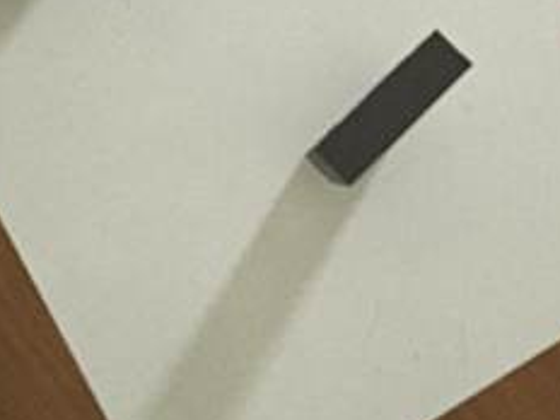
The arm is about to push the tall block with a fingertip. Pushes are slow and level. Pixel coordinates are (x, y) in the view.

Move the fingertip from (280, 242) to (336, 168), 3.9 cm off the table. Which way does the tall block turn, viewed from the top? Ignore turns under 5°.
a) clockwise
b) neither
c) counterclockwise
b
